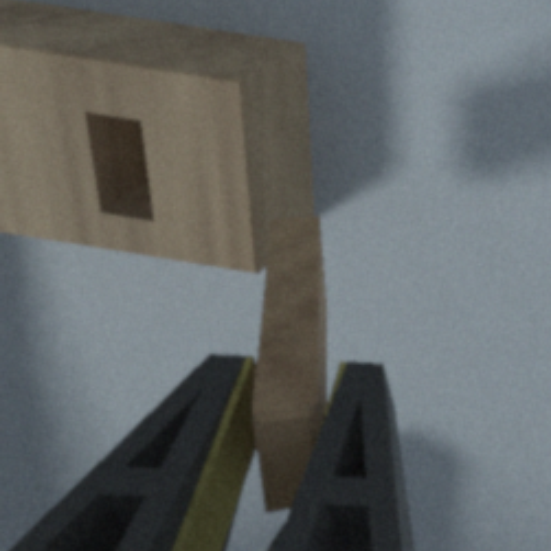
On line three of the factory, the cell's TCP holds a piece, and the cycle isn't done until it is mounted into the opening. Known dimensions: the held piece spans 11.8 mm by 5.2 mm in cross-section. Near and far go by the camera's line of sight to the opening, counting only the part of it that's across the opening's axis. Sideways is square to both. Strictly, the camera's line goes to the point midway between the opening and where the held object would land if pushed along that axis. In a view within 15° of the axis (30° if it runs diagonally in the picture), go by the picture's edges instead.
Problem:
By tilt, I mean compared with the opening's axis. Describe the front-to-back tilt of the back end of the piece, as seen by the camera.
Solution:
Leaning toward the camera
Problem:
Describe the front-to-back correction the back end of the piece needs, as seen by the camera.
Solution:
Leaning away from the camera
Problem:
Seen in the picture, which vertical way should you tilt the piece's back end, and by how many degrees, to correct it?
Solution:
Up, 18°
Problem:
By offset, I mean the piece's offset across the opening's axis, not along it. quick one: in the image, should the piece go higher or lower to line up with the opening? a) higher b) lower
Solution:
a
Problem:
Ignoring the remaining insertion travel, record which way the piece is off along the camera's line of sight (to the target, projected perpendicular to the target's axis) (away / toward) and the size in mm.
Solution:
Toward, 11.7 mm
